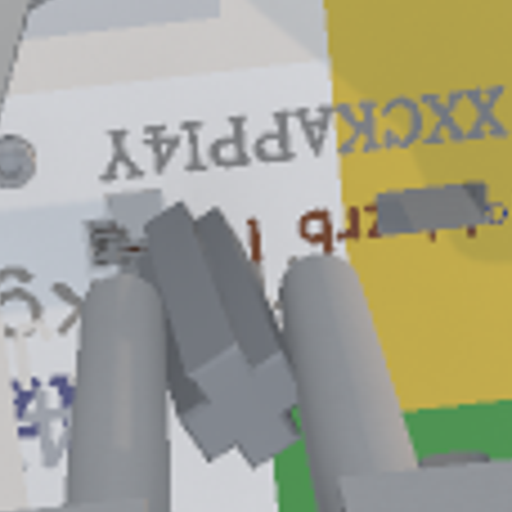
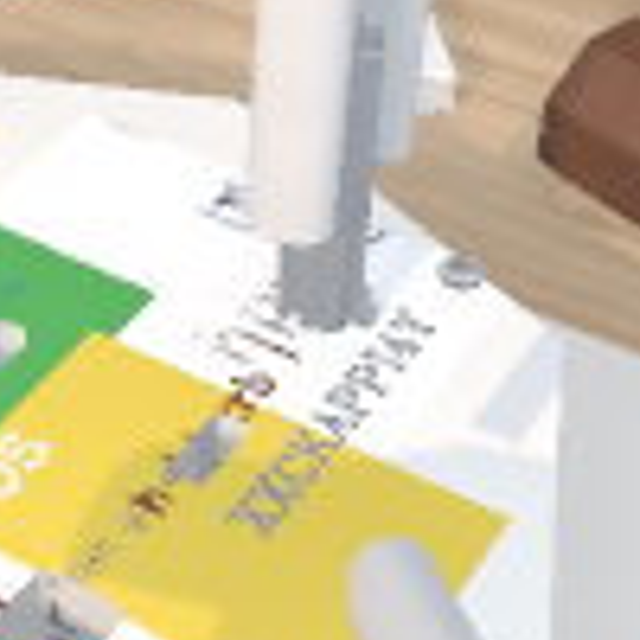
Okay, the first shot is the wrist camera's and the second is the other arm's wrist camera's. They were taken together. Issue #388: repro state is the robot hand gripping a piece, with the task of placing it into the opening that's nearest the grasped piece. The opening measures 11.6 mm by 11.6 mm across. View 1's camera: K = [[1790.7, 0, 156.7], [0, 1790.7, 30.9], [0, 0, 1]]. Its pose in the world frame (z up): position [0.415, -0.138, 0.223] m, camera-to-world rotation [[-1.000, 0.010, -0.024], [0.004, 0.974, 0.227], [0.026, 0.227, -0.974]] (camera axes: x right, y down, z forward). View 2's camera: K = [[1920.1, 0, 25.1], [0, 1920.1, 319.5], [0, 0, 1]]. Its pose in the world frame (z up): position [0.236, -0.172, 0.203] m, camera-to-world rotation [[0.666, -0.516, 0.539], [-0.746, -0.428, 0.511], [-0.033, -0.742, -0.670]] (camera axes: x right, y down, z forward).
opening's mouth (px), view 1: x=138, y=242
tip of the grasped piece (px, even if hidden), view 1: x=188, y=249
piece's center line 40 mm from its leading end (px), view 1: x=236, y=384
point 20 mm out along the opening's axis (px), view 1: x=141, y=305
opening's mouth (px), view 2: x=339, y=299
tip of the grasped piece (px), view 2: x=319, y=303
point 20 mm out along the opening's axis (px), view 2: x=351, y=188
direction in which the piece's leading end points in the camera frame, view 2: [0.06, 0.69, 0.72]
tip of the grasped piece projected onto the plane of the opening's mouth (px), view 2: x=317, y=321
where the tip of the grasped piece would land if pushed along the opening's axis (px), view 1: x=187, y=239
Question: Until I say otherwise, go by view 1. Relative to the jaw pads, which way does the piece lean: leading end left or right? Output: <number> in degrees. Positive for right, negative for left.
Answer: -5
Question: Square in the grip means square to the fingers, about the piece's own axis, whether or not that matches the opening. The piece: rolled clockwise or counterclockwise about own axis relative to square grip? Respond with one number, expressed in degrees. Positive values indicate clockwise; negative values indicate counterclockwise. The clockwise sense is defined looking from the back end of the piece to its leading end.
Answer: -27
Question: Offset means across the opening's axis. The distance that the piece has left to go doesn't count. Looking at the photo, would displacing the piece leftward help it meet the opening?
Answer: Yes
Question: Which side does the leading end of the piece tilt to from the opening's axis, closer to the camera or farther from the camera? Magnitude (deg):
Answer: farther, 1°
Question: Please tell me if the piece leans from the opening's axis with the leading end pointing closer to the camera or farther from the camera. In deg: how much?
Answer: farther, 1°
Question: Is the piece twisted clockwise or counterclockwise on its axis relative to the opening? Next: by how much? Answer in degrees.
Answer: counterclockwise, 27°
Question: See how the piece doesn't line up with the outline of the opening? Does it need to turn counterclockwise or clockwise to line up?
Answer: clockwise
